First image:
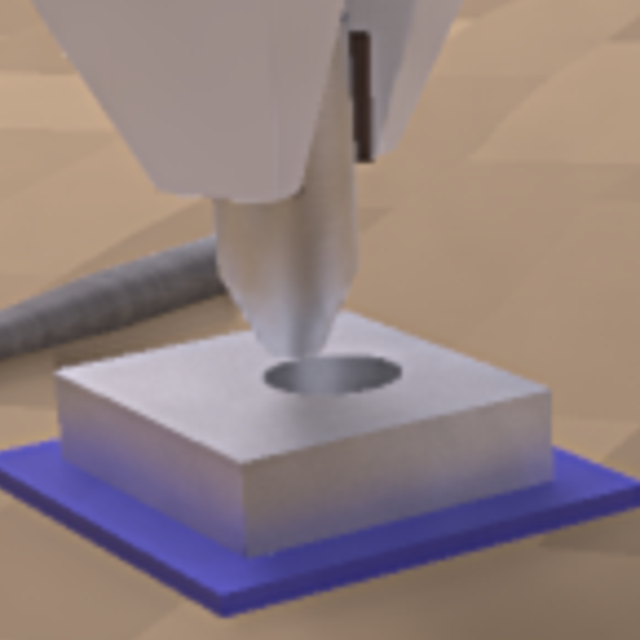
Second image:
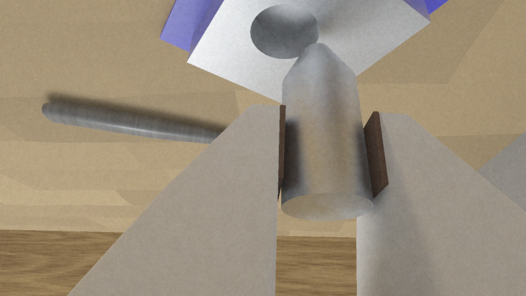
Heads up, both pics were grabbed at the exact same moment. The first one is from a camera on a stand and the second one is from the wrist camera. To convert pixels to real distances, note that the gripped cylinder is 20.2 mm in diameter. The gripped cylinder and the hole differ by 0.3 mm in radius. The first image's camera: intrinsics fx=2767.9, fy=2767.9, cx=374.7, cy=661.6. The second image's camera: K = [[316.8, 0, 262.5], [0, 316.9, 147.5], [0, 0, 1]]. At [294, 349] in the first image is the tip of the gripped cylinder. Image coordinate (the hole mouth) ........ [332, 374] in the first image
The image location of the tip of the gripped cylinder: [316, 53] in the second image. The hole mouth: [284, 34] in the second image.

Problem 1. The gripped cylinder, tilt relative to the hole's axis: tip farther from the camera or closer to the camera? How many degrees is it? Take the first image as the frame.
farther, 0.9°

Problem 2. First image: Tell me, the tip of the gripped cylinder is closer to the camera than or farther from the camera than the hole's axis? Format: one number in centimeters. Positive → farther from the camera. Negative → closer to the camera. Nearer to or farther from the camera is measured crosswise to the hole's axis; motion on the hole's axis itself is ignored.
-0.80

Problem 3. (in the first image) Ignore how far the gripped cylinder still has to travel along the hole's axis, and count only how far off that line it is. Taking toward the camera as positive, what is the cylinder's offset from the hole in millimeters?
8.0 mm
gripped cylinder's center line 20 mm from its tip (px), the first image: [285, 212]
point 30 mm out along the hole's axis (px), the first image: [322, 171]
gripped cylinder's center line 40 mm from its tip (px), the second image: [324, 180]
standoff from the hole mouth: 0.63 cm
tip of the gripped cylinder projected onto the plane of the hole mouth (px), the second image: [315, 38]
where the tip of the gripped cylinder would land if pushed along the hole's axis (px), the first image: [296, 391]

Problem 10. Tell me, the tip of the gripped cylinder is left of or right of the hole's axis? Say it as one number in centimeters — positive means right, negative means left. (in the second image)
0.93

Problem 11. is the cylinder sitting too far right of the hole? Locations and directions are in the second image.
yes
